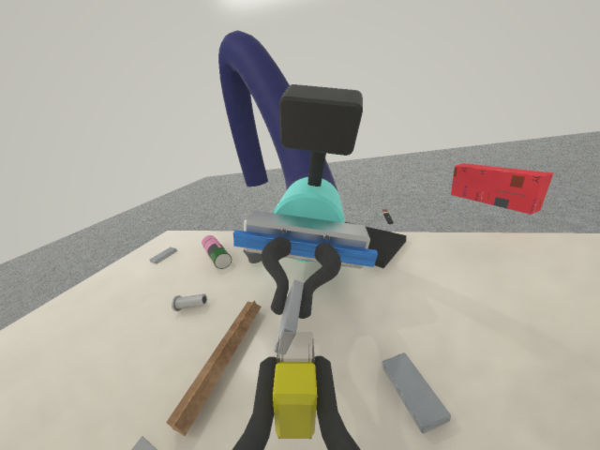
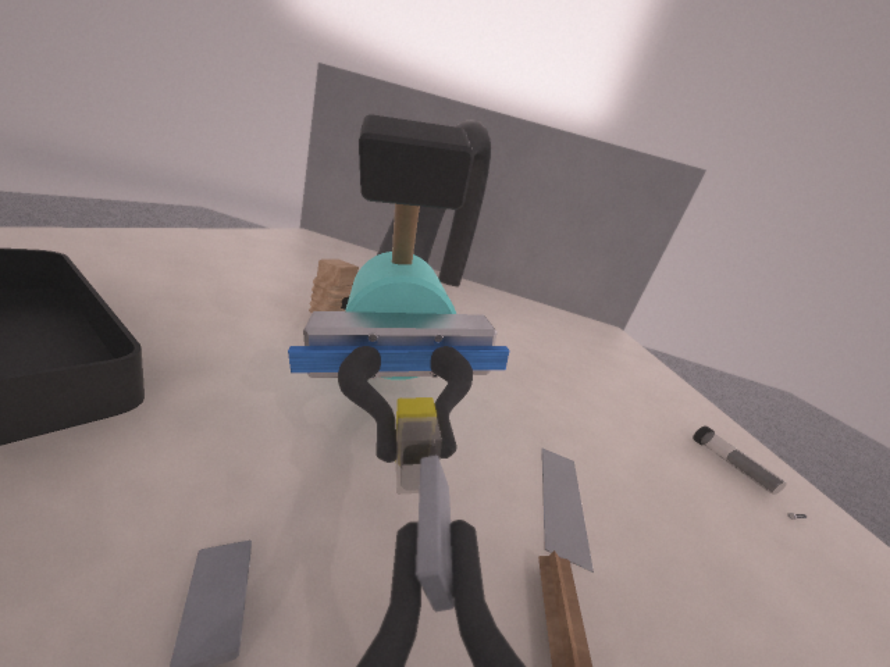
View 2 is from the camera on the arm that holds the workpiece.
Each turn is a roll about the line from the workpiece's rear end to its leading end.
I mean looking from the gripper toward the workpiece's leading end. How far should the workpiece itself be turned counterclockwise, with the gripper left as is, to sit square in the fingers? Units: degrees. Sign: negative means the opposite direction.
-13
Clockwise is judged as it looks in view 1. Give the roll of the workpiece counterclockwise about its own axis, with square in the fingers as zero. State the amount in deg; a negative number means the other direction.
-13
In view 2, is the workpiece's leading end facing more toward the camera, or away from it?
Away
